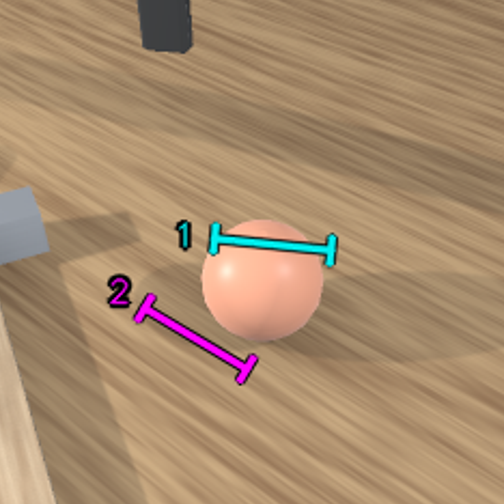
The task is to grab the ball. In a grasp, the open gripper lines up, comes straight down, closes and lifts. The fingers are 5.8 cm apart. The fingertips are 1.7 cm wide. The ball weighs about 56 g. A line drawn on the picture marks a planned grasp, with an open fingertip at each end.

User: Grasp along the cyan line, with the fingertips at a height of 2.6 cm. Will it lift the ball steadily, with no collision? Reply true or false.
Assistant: false
